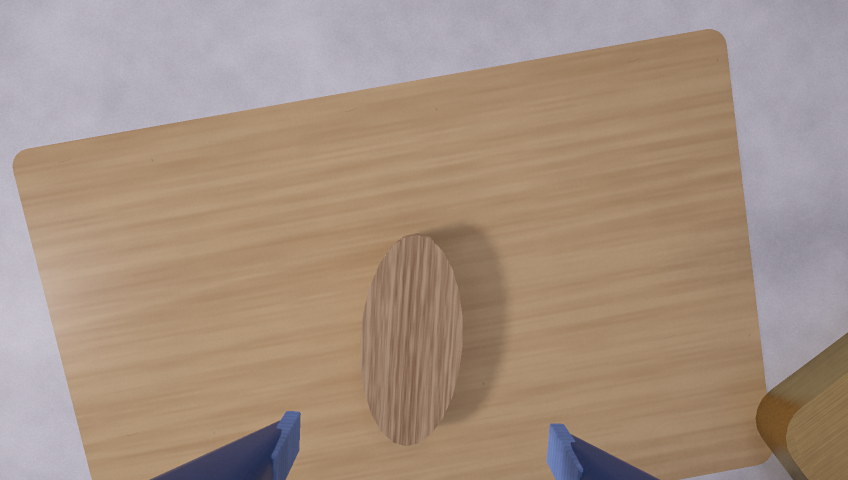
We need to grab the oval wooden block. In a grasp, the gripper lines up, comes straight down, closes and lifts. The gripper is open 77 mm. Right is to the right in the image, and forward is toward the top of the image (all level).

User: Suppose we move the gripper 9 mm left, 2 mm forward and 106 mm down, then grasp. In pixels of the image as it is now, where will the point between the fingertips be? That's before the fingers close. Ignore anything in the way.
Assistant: [403, 330]

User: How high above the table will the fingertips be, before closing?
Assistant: 5 mm

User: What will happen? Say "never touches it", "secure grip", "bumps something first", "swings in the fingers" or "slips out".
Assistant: secure grip

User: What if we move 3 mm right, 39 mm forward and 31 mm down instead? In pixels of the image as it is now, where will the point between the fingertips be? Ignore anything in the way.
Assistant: [430, 292]

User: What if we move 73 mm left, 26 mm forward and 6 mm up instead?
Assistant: [171, 364]

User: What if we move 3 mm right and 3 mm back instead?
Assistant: [435, 445]

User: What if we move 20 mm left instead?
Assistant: [361, 437]
